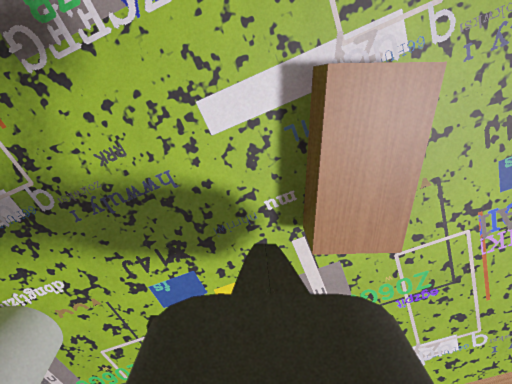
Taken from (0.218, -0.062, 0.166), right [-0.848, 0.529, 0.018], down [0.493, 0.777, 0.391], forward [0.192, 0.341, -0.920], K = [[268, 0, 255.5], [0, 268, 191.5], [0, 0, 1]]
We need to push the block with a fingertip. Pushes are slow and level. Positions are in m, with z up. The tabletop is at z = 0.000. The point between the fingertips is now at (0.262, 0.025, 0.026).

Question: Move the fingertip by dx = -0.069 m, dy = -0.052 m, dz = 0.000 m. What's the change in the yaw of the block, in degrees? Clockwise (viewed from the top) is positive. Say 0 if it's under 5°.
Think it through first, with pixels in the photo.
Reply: The push goes from (264, 247) to (327, 114).
In the photo, it goes mostly up.
The center of mass is at (358, 162). Projected to the push's height, it's at (365, 168).
The push's line passes left of the center of mass.
Pushing up, left of the center of mass, turns it clockwise.
Answer: 12
